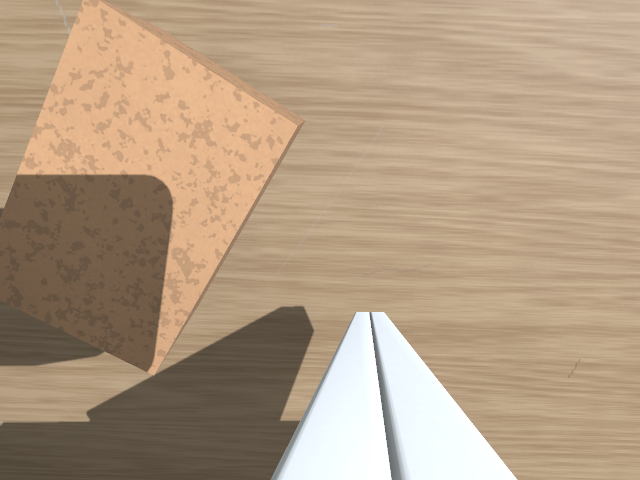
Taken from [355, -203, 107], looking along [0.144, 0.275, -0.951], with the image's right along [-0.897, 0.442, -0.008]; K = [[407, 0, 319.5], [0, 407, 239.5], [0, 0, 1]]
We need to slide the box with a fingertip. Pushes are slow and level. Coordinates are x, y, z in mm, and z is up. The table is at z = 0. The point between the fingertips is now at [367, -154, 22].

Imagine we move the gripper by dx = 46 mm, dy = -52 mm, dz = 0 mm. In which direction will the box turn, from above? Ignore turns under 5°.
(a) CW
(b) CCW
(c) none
a
